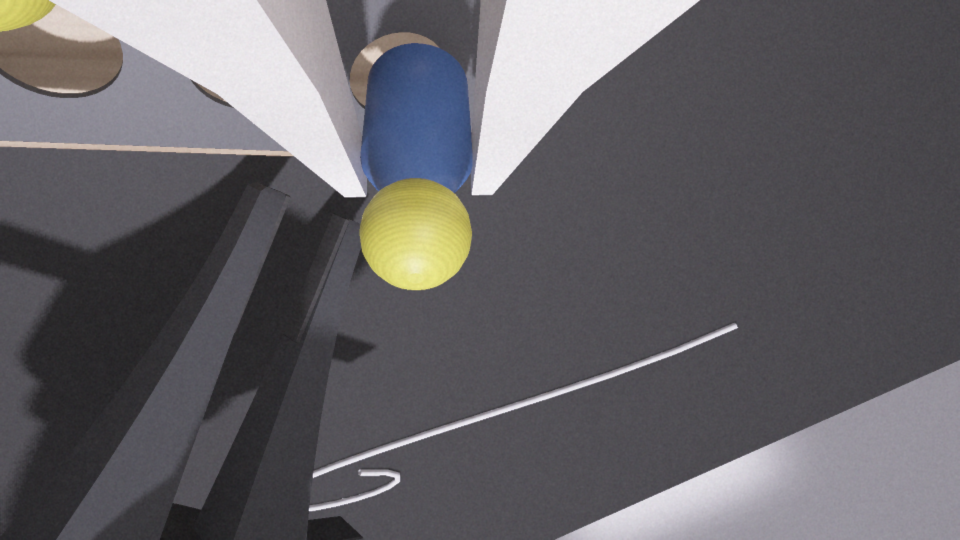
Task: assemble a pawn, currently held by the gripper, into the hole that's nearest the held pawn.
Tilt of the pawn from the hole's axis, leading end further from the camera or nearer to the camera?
Further
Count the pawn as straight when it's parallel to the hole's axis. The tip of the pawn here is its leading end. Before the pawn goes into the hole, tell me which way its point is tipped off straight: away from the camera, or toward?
Away
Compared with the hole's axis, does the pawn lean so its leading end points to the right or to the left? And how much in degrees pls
13 degrees right
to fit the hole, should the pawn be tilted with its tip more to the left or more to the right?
left
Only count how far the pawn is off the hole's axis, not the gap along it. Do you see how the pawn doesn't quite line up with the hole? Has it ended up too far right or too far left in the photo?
It's ended up too far right.
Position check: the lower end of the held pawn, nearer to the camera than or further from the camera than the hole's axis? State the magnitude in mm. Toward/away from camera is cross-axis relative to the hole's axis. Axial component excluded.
0.9 mm further
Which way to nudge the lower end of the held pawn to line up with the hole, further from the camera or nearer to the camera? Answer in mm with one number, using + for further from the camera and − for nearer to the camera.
-0.9
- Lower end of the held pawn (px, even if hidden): (418, 86)
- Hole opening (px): (399, 78)
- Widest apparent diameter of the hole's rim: 100 px
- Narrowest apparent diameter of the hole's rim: 84 px
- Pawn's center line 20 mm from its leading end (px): (417, 151)
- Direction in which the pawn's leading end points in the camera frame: [-0.05, -0.79, 0.61]
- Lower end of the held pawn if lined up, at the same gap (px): (403, 88)
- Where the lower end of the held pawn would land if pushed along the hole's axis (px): (414, 76)
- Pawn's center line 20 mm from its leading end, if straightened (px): (443, 151)
